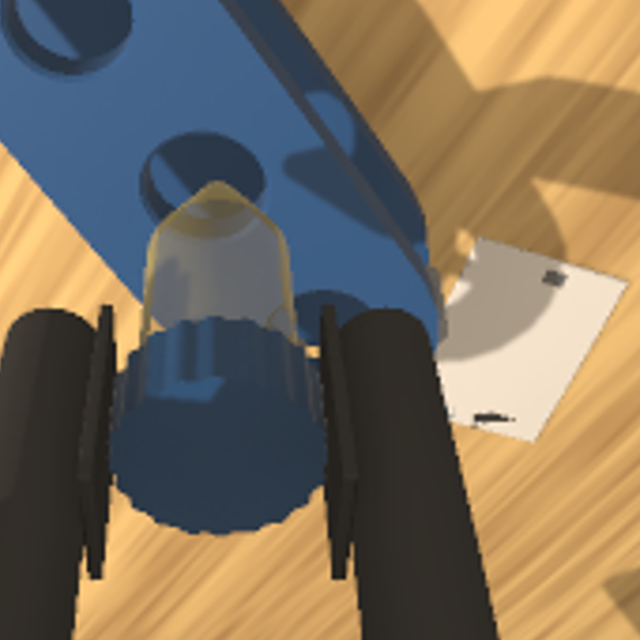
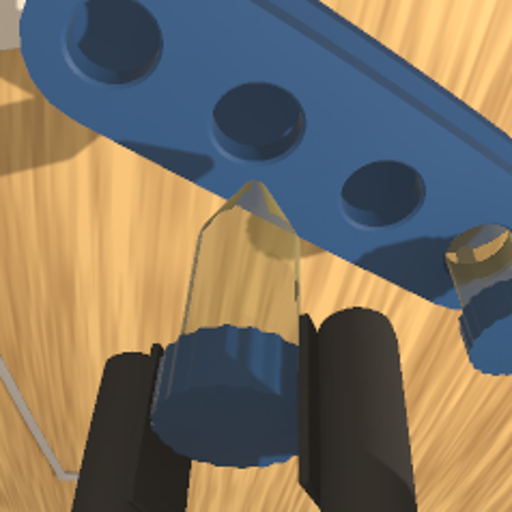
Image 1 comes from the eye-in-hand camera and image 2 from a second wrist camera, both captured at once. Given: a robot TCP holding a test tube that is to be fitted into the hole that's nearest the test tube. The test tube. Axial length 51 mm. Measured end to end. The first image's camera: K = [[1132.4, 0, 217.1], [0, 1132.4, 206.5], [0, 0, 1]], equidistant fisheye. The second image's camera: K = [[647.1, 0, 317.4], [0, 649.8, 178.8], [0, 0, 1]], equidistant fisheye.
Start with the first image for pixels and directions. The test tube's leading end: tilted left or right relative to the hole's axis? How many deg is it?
Left, 5°
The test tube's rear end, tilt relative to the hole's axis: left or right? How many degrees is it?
Right, 5°
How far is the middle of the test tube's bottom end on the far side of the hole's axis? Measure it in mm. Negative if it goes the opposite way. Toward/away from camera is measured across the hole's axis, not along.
-6
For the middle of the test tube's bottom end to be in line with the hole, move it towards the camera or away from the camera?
Away
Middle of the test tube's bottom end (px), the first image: [218, 195]
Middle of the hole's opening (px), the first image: [205, 189]
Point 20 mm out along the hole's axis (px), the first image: [190, 267]
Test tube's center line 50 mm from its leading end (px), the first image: [218, 458]
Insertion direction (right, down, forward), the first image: [0.08, -0.51, 0.85]
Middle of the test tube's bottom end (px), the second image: [254, 189]
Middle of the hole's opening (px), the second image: [256, 125]
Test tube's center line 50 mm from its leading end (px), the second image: [232, 427]
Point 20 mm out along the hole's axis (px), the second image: [258, 186]
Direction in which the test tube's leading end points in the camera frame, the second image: [-0.01, -0.60, 0.80]
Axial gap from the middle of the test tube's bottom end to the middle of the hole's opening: 12 mm
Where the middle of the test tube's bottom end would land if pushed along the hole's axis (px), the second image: [253, 154]
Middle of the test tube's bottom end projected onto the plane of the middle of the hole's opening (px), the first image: [224, 153]
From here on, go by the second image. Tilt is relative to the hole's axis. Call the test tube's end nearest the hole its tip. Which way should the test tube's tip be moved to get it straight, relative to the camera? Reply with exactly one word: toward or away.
away
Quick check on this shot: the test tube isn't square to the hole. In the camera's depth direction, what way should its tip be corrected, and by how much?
Away from the camera, 2°
